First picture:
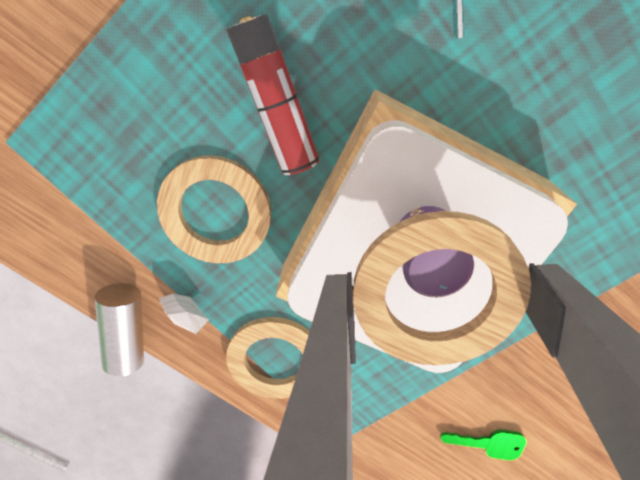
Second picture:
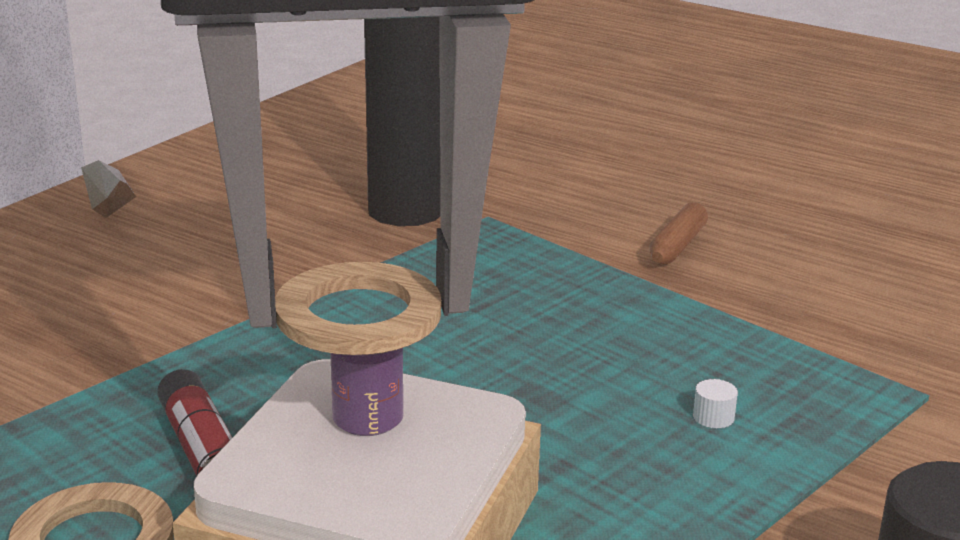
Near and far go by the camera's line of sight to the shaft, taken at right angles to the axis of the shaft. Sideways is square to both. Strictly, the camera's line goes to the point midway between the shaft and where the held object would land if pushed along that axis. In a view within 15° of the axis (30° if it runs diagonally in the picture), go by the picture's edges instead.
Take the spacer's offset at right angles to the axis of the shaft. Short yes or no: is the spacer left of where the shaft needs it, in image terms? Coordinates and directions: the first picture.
Yes
